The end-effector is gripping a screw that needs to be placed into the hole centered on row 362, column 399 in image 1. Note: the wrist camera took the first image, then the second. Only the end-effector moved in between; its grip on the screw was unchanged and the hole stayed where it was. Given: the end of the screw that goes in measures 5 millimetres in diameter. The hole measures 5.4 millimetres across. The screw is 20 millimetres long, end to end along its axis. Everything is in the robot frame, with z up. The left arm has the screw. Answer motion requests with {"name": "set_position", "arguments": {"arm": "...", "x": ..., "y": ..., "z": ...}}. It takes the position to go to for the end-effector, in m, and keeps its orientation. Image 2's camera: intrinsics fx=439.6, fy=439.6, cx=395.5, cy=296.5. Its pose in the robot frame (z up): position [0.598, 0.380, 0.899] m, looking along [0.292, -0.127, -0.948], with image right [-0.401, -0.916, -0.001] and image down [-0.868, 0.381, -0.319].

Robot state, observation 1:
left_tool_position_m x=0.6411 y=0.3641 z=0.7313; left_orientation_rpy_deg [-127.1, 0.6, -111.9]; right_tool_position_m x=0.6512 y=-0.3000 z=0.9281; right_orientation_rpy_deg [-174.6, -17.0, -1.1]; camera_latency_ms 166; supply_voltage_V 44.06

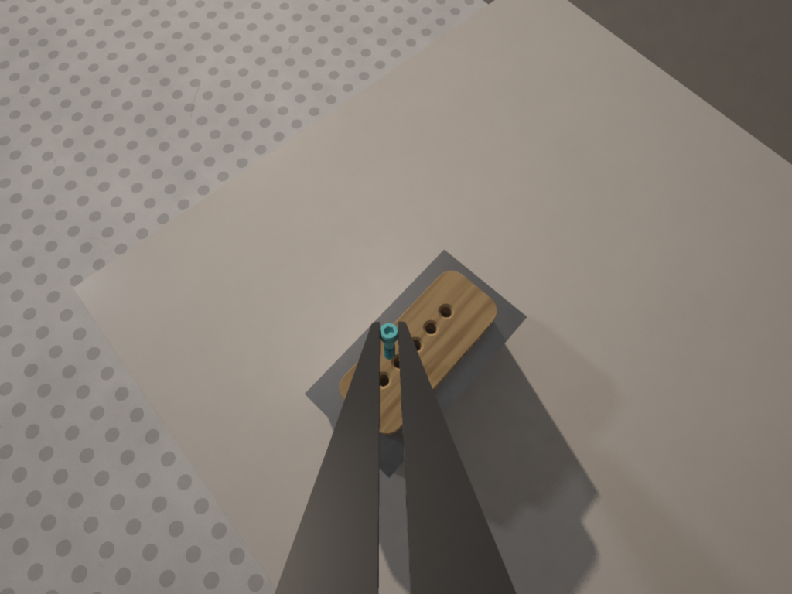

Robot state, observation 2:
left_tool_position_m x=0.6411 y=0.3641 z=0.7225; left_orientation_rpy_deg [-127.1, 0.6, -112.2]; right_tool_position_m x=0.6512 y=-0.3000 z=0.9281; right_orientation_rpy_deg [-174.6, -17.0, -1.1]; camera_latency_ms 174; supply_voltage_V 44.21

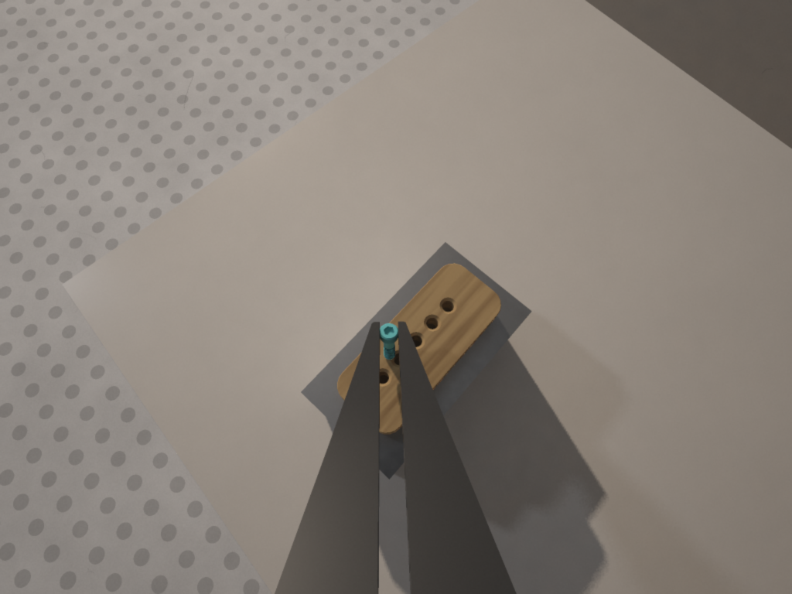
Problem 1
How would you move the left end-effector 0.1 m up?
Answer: {"name": "set_position", "arguments": {"arm": "left", "x": 0.6411, "y": 0.3641, "z": 0.8225}}

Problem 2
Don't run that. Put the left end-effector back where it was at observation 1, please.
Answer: {"name": "set_position", "arguments": {"arm": "left", "x": 0.6411, "y": 0.3641, "z": 0.7313}}
